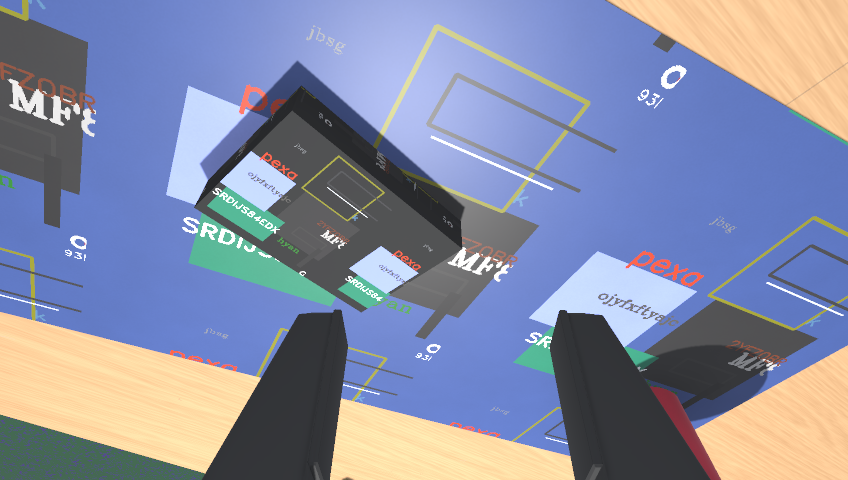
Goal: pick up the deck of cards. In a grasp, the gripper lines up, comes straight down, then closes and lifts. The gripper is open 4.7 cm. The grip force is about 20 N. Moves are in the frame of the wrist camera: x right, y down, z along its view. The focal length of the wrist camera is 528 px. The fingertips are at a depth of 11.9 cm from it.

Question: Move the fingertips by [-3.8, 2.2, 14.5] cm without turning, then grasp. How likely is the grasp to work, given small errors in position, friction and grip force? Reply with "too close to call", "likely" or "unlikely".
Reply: unlikely

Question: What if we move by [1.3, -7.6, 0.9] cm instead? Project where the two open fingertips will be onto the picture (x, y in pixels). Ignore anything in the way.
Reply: [403, 11] and [596, 10]

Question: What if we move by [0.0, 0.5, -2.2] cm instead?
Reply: [327, 373] and [583, 374]

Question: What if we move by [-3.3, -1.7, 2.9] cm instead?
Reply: [245, 250] and [411, 250]

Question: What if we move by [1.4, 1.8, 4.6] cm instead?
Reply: [412, 360] and [563, 361]

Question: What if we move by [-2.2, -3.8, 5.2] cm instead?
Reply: [300, 185] and [445, 185]

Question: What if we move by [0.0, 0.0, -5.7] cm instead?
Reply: [272, 408] and [674, 410]

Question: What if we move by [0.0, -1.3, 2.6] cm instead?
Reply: [358, 265] and [530, 266]

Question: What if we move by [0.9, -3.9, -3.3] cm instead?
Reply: [372, 125] and [660, 125]
